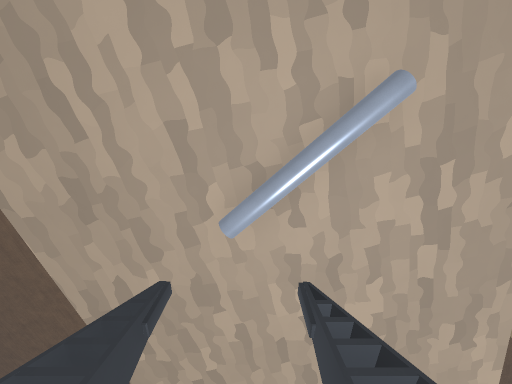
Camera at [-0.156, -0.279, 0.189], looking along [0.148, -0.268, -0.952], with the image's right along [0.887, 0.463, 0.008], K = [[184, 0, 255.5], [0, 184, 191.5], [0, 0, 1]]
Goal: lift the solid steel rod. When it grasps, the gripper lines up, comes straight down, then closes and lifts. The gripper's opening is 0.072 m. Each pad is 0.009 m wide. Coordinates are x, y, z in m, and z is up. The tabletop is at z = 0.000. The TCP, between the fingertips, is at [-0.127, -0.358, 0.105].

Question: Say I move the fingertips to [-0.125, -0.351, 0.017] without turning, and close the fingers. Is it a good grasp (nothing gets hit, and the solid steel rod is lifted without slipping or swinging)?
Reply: No.

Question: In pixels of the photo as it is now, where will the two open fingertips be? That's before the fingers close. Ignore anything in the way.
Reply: [213, 213] and [283, 213]

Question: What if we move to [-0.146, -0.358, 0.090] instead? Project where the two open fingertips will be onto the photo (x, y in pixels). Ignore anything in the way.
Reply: [153, 256] and [268, 257]

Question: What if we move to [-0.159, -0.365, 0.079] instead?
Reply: [139, 246] and [244, 247]

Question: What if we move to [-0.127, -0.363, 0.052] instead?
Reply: [196, 240] and [281, 241]

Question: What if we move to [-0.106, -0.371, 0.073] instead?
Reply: [209, 275] and [302, 275]

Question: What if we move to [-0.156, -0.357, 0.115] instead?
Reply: [108, 279] and [254, 280]

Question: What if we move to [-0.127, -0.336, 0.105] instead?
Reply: [185, 257] and [319, 258]

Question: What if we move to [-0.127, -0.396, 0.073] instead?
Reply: [173, 287] and [263, 288]

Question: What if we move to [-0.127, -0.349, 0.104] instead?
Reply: [178, 273] and [306, 274]
